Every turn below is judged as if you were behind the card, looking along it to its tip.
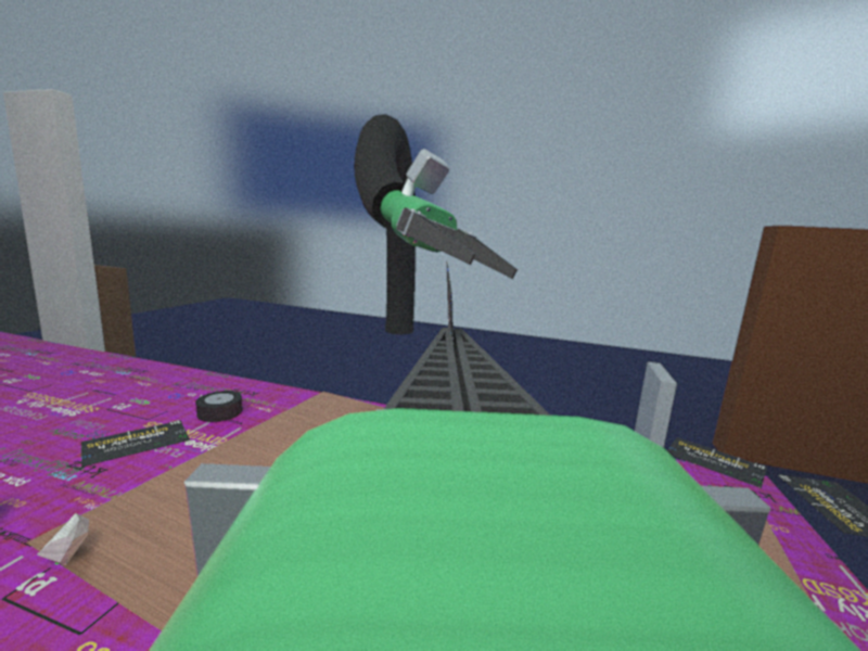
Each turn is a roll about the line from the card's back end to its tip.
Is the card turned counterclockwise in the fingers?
Yes
